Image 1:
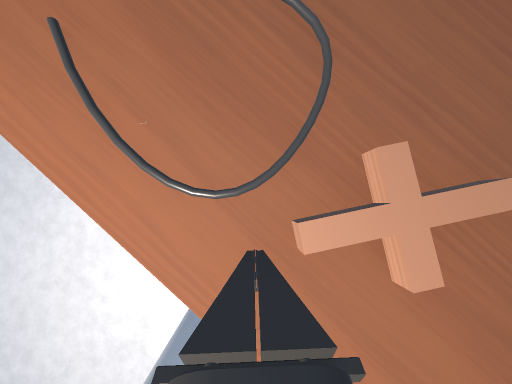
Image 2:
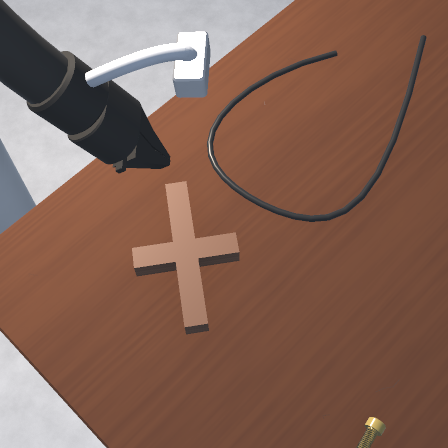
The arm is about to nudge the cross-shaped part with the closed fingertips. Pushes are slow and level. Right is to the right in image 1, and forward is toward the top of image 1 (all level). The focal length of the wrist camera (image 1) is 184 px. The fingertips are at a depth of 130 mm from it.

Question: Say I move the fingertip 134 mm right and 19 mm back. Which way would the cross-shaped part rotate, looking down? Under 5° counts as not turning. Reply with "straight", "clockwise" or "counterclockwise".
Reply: counterclockwise

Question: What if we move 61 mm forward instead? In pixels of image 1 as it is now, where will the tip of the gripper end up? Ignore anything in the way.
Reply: (255, 170)

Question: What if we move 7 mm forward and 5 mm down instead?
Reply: (255, 243)
